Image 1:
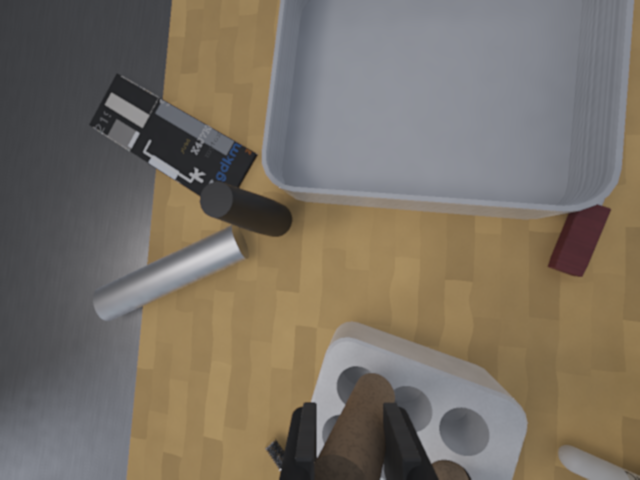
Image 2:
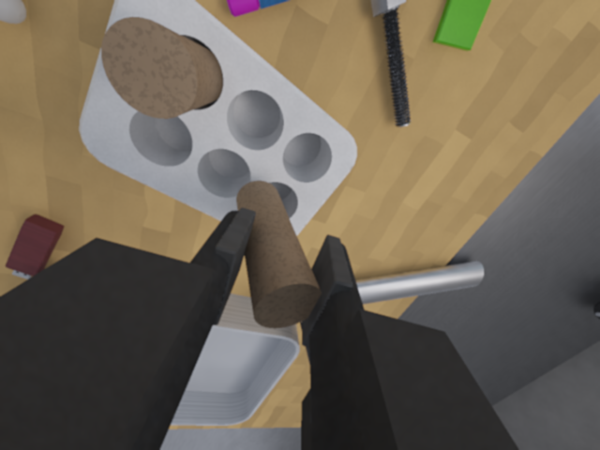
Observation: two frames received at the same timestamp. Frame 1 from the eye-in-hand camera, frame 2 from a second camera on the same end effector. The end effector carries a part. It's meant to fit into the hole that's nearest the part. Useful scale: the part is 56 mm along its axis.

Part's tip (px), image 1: [374, 393]
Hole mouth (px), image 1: [357, 388]
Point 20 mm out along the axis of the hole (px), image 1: [355, 414]
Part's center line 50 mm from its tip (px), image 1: [346, 476]
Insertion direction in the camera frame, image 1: [0.18, 0.05, 0.98]
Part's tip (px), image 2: [258, 199]
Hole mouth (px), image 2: [275, 203]
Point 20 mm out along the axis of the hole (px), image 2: [277, 226]
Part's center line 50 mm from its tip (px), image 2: [284, 290]
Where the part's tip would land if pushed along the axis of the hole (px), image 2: [258, 197]
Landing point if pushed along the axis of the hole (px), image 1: [374, 391]
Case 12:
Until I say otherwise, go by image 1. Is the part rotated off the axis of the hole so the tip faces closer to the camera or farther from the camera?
Farther
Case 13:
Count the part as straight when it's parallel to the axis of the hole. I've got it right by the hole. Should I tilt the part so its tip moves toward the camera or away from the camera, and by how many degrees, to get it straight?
Tip toward the camera, 2.3°
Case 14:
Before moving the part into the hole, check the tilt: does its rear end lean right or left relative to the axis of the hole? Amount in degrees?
Left, 10.6°
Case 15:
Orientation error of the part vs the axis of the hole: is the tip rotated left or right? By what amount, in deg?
Right, 10.6°
